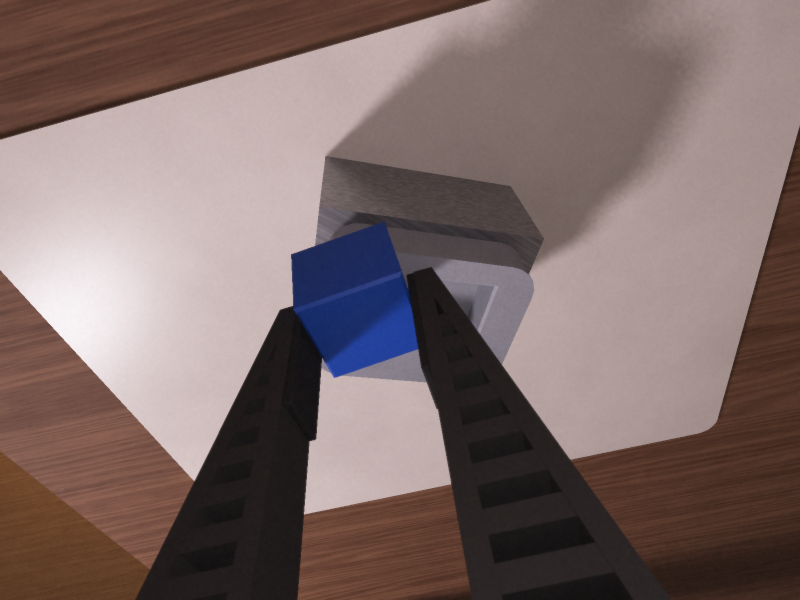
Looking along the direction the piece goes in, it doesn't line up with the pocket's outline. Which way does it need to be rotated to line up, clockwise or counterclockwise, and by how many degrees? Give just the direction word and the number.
clockwise 27

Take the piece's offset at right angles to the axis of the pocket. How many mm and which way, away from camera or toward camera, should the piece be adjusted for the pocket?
21.7 mm away from the camera.

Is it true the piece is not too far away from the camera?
Yes

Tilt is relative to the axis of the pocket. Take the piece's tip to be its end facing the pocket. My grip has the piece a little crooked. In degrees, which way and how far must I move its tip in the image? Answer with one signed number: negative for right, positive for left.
-6°

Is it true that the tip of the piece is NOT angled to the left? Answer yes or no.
no

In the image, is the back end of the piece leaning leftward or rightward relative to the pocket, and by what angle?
Rightward, 6°

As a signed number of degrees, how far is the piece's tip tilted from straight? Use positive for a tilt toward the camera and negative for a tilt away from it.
+3°

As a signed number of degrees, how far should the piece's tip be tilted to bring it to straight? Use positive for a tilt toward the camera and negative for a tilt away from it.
-3°

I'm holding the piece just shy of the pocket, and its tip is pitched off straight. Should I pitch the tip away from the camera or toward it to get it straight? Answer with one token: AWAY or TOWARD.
AWAY

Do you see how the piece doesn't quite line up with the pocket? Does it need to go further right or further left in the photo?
It needs to go further right.

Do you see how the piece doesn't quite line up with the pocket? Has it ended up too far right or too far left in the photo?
It's ended up too far left.

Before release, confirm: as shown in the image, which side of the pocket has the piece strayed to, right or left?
Left
